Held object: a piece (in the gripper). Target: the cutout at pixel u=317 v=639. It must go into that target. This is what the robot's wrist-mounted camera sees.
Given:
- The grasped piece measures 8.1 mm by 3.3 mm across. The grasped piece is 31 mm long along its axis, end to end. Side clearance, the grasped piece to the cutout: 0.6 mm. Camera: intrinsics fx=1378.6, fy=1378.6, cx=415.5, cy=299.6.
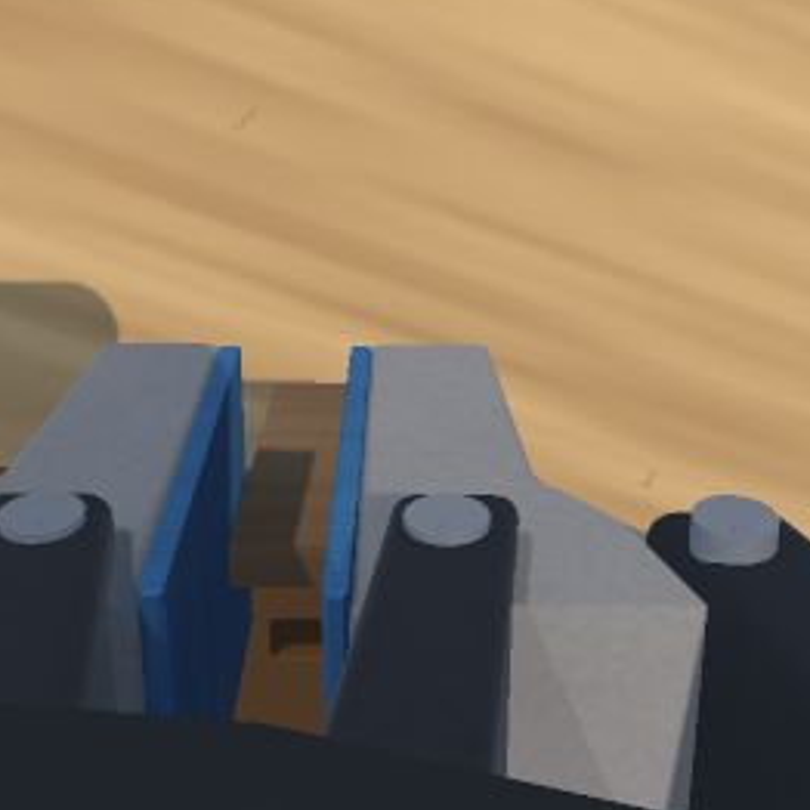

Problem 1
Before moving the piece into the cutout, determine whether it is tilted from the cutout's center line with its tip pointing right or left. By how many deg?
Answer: 0 deg

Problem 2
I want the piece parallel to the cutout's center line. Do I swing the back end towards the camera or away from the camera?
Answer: away

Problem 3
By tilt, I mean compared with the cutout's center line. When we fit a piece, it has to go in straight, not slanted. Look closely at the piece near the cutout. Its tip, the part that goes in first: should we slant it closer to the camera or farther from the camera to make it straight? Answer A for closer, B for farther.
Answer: A

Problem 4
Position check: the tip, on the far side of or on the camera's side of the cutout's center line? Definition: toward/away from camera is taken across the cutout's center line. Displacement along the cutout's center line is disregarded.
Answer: camera's side

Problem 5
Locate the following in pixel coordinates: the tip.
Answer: (319,400)

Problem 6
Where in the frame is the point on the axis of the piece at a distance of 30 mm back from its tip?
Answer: (288,559)

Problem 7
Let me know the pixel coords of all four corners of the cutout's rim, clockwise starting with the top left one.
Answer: (269,619), (363,620), (364,658), (270,658)

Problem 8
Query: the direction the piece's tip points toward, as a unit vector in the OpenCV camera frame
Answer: [0.01, -0.30, 0.95]

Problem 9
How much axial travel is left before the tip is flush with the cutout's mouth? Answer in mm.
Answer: 1.3 mm

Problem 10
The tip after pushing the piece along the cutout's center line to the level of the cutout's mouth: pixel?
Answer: (320,394)

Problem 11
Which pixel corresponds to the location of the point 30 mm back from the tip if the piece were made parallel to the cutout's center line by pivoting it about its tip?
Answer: (289,573)

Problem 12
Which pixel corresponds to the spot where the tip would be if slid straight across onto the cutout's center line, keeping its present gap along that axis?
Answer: (316,647)
